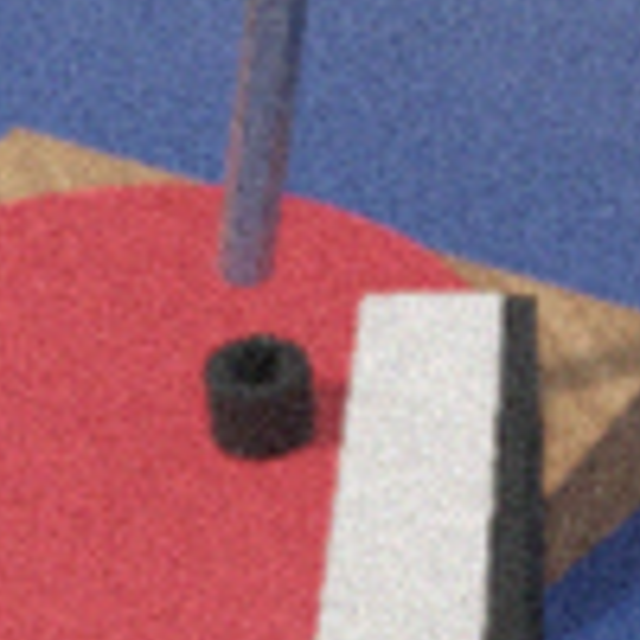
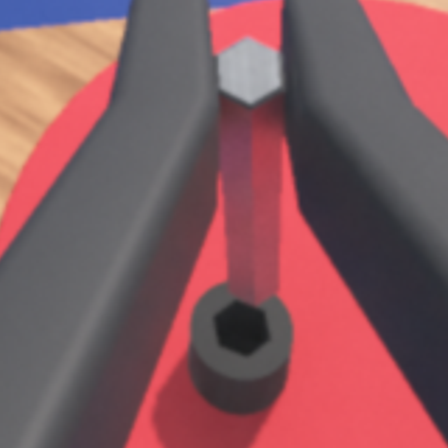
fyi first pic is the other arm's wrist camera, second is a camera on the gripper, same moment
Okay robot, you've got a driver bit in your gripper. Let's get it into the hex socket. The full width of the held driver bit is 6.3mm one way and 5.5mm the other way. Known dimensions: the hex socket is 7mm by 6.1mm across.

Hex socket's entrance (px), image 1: (256, 366)
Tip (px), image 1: (243, 277)
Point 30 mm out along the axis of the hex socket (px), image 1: (230, 130)
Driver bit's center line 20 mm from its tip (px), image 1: (264, 106)
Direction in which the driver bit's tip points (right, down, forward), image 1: [-0.15, 0.87, 0.47]
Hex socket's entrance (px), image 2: (241, 328)
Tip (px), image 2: (252, 277)
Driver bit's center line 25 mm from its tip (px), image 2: (251, 197)
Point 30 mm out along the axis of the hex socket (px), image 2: (256, 179)
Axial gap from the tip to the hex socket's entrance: 11.3 mm
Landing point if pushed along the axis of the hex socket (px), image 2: (247, 329)
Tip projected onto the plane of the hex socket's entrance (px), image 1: (253, 363)

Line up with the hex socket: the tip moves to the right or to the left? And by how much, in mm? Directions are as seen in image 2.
0.7 mm left

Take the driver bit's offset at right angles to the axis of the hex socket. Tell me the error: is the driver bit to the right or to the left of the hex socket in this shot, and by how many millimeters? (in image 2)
To the right, 0.7 millimeters

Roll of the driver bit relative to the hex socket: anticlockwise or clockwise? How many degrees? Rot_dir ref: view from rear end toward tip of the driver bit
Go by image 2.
7° clockwise

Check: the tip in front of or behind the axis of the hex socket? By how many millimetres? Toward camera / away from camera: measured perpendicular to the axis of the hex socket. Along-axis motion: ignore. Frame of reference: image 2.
0.1 mm in front

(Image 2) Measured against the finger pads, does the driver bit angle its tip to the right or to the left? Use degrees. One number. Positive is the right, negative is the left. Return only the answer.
4

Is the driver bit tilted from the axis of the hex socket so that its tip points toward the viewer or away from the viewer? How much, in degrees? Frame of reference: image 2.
13° away

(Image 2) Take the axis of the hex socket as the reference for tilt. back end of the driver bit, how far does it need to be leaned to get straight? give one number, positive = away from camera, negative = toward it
+13°
